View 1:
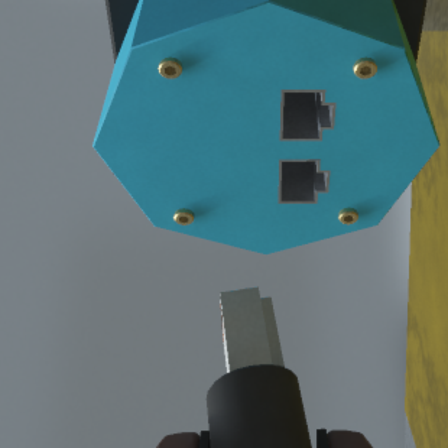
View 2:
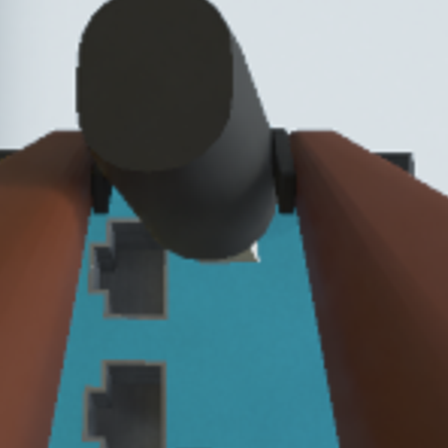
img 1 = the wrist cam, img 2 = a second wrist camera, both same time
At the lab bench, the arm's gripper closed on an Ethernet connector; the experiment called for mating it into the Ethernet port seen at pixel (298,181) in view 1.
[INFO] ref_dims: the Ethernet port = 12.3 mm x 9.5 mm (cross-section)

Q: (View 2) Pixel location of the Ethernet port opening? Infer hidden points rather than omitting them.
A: [136, 268]

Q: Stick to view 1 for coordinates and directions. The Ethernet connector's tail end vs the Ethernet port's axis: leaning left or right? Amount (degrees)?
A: Right, 9 deg

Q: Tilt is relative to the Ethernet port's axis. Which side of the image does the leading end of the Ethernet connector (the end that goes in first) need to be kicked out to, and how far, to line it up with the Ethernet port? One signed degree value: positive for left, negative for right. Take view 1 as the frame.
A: -9°

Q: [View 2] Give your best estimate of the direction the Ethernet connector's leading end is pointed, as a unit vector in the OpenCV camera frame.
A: [0.16, 0.40, 0.90]

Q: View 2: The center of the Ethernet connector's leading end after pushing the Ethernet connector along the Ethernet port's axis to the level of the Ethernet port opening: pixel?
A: [224, 272]

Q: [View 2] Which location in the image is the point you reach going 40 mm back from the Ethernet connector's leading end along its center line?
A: [169, 104]

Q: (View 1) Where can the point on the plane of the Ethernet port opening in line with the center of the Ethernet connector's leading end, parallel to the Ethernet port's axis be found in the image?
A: [243, 180]

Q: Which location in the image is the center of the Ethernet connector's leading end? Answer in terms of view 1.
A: [239, 309]

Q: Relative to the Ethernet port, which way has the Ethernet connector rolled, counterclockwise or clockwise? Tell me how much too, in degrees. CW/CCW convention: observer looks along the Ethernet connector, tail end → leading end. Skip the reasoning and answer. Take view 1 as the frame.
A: 0 deg

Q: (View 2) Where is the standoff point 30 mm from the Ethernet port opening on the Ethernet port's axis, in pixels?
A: [127, 206]

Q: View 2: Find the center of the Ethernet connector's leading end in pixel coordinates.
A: [228, 212]

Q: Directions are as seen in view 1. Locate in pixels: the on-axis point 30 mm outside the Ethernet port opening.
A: [306, 313]

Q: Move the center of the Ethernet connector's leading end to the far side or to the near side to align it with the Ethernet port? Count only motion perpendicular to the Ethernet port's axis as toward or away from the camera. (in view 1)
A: Far side

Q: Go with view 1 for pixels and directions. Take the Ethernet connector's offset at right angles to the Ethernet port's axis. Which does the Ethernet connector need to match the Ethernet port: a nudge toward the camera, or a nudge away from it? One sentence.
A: It needs a nudge away from the camera.

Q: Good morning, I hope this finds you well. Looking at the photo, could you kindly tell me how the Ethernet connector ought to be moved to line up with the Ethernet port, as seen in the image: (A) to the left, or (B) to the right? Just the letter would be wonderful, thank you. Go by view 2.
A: A

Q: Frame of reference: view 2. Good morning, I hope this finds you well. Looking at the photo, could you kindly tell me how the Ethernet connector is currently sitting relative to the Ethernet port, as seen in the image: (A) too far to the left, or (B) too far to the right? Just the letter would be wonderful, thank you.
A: B
